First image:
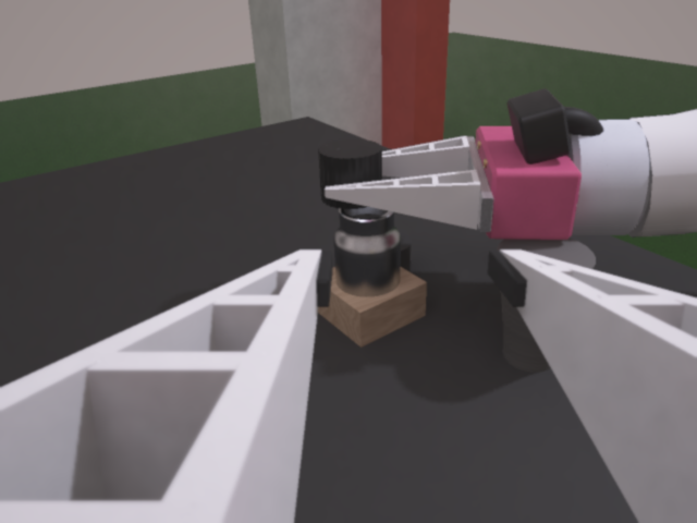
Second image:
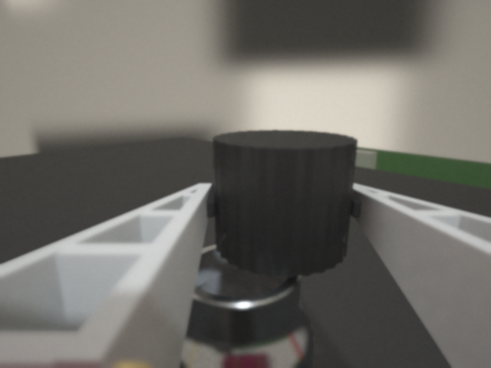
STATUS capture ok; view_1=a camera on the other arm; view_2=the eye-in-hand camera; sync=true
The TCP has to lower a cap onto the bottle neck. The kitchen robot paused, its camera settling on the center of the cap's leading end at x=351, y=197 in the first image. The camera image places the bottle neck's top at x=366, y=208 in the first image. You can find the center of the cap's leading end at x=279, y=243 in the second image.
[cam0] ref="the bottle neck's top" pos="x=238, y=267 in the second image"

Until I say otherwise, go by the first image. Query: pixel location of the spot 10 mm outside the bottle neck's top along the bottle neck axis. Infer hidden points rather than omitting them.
x=366, y=193

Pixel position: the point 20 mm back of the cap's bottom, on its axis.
x=350, y=166

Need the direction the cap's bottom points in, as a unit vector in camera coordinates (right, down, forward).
[0.03, 0.88, 0.48]

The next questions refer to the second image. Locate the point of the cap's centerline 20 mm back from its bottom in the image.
x=282, y=178

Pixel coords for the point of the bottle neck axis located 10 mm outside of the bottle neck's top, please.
x=238, y=233

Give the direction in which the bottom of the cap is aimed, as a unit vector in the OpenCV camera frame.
[0.00, 0.96, 0.28]

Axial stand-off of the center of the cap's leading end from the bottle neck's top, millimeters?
2.2 mm

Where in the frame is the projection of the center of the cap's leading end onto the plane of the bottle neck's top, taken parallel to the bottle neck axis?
x=279, y=249

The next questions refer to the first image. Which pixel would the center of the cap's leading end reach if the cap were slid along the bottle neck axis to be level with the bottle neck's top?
x=351, y=200

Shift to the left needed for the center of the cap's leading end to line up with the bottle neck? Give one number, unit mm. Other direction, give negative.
-8.9

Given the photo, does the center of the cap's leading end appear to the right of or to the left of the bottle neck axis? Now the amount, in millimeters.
8.9 mm left

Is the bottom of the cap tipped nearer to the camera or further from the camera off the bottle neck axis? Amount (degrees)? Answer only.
0.9° nearer

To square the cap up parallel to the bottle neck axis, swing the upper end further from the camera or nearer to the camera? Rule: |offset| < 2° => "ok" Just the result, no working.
ok

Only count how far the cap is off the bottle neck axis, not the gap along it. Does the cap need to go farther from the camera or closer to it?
Closer to the camera, by 13.0 mm.

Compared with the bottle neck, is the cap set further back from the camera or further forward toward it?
Further back

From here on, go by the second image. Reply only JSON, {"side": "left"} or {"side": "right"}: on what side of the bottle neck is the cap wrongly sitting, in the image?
{"side": "right"}

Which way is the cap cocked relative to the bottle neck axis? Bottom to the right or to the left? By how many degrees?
0.9° left

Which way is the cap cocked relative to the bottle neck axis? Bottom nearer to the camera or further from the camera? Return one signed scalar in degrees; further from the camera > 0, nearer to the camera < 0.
-0.2
